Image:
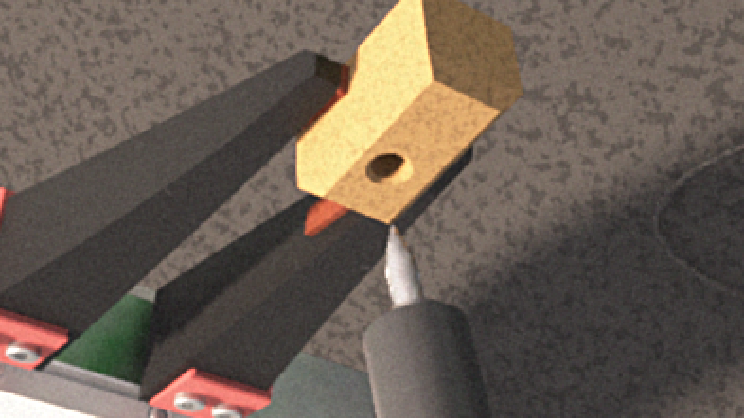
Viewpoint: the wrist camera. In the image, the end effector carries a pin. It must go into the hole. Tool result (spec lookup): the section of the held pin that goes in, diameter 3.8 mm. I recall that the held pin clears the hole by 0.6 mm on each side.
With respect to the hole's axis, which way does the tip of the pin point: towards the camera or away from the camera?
Towards
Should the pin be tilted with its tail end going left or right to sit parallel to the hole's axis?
Left
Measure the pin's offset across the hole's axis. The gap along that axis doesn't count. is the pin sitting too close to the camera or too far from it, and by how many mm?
too close to the camera, 11.8 mm
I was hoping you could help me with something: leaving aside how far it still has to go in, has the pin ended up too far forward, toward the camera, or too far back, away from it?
forward
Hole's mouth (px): (389, 169)
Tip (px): (392, 227)
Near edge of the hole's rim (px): (388, 157)
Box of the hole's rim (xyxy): [370, 157, 407, 182]
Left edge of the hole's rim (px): (370, 171)
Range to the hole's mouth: 19.3 cm
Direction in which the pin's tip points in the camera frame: [-0.21, -0.76, 0.62]
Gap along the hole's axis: 20.4 mm
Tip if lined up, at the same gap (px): (399, 286)
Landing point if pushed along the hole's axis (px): (382, 109)
